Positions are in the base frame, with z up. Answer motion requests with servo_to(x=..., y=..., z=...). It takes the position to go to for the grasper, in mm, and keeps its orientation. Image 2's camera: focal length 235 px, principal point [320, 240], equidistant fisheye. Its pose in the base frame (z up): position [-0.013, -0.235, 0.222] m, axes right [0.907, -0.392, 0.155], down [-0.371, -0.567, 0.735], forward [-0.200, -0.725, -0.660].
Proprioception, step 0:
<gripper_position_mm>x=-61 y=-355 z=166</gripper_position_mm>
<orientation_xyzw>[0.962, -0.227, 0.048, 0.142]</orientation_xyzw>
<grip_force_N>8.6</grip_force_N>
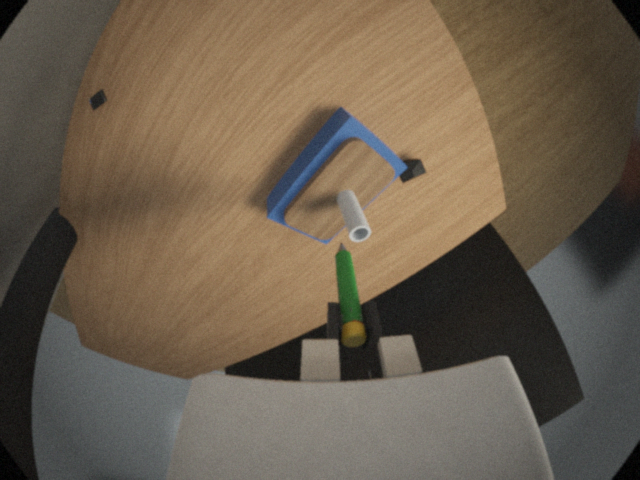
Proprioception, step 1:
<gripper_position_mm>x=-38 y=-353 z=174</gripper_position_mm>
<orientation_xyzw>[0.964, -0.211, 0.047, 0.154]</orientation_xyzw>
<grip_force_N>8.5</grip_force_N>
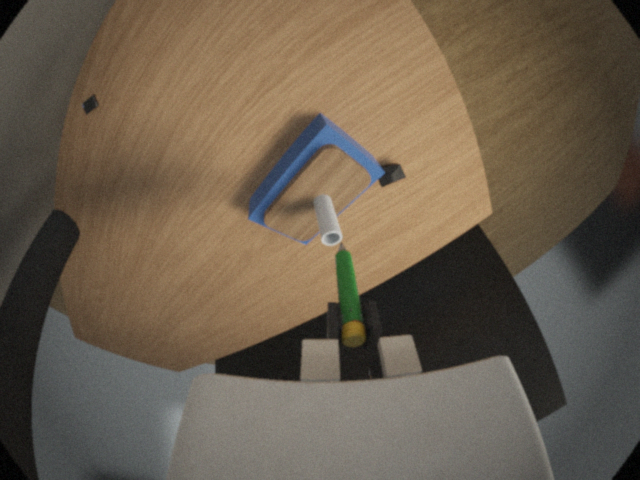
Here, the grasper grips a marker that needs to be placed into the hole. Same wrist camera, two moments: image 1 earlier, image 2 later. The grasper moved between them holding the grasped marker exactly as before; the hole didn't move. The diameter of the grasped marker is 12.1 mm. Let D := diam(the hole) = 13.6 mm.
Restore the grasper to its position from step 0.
servo_to(x=-61, y=-355, z=166)

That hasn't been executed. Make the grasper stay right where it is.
servo_to(x=-38, y=-353, z=174)
